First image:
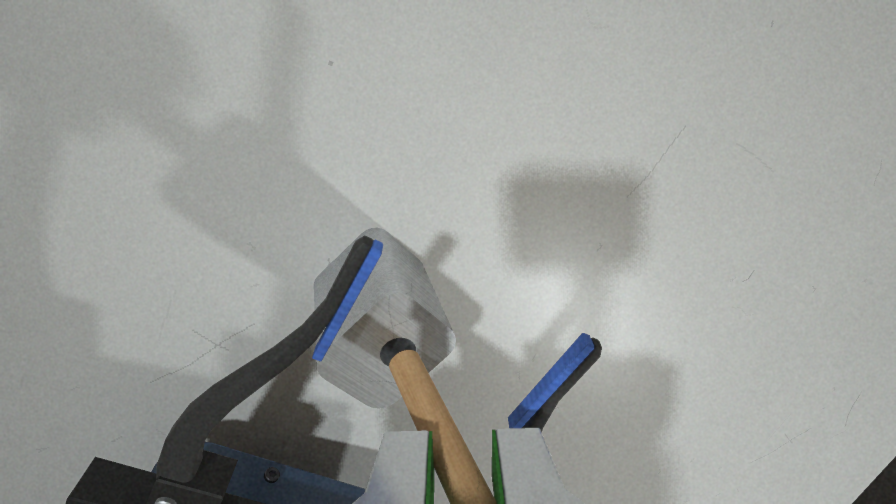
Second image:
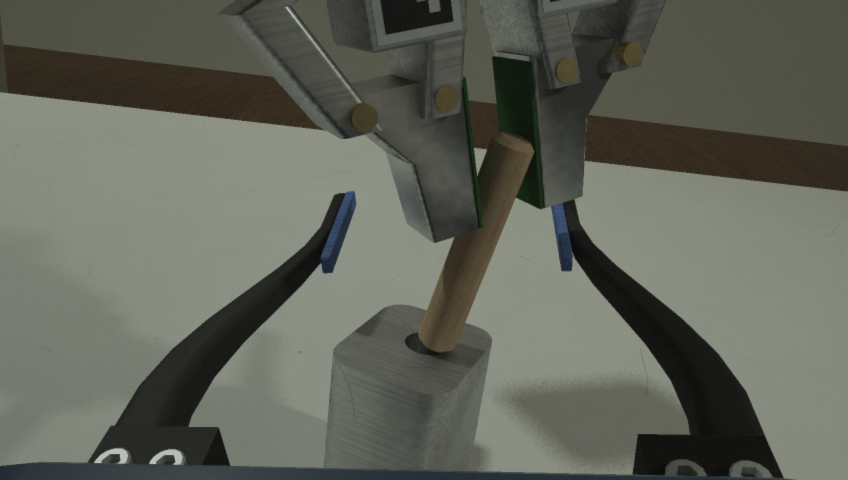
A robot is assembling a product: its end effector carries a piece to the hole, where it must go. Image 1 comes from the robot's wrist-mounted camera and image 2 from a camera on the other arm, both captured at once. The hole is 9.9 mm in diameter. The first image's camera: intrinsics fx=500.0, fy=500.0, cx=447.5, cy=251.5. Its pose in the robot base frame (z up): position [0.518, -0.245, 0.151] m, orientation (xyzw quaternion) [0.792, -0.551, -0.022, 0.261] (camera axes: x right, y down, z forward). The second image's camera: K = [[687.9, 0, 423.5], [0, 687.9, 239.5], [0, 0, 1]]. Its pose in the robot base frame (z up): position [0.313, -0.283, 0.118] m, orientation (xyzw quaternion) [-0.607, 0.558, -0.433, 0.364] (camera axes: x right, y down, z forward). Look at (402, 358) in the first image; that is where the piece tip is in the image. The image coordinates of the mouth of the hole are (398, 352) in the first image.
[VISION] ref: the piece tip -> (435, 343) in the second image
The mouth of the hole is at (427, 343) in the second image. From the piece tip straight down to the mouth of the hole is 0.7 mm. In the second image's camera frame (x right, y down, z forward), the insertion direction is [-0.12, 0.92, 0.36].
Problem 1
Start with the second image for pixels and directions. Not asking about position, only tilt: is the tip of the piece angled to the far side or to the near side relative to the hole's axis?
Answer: Far side
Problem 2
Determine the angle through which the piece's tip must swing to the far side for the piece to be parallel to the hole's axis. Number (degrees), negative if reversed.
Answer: -2
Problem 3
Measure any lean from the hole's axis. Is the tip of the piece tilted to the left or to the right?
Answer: The tip is tilted to the left.
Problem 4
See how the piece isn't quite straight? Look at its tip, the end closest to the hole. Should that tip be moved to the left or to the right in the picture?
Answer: Right
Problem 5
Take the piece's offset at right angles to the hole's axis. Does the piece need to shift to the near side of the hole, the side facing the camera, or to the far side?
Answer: far
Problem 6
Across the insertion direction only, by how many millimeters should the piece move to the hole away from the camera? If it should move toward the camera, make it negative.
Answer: +1.0 mm
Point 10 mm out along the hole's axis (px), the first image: (404, 376)
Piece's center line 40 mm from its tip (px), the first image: (465, 487)
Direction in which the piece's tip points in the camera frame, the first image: [-0.40, -0.52, 0.76]
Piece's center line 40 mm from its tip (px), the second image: (499, 178)
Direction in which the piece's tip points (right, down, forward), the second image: [-0.31, 0.87, 0.39]
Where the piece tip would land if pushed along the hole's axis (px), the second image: (434, 346)
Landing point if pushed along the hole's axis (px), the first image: (402, 357)
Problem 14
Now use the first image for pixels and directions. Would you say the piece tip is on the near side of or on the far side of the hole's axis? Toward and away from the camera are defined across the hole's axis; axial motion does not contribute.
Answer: Far side
